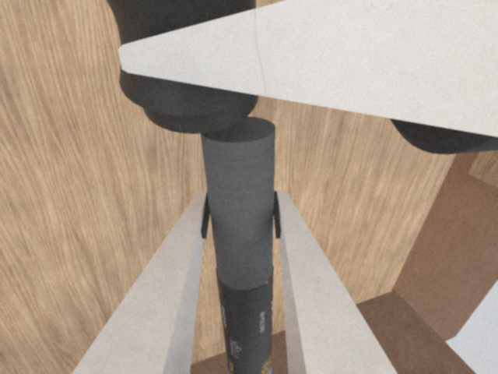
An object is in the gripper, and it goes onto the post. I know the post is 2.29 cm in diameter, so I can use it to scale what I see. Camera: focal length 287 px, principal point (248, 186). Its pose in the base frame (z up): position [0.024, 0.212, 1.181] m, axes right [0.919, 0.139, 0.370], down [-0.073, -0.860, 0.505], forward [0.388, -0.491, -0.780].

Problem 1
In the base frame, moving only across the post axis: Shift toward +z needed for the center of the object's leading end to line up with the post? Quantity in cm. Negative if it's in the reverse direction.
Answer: 0.33
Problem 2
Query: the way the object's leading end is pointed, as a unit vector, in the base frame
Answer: [0.27, -0.92, -0.29]
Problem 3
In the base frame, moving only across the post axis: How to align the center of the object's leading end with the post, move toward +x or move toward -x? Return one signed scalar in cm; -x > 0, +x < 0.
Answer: -0.93
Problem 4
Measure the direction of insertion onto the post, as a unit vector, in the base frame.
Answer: [0.17, -0.99, 0.03]
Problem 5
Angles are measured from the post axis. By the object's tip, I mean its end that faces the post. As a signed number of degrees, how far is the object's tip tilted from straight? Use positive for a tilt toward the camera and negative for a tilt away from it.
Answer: -20°
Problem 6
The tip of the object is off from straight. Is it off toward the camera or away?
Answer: away
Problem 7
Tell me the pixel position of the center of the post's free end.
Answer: (237, 127)
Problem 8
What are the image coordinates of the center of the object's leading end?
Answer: (201, 96)
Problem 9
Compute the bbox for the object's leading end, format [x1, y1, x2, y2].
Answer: [142, 66, 258, 134]
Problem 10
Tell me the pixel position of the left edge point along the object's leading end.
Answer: (143, 100)
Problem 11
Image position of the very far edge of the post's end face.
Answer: (235, 116)
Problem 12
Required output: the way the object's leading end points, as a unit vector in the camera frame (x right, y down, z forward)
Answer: [0.01, 0.62, 0.78]
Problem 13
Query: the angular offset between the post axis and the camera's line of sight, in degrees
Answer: 70°
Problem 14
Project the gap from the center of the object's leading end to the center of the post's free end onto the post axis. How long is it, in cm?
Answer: 0.98 cm
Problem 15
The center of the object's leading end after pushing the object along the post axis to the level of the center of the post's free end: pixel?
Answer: (204, 129)
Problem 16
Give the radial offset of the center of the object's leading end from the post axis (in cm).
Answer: 1.00 cm
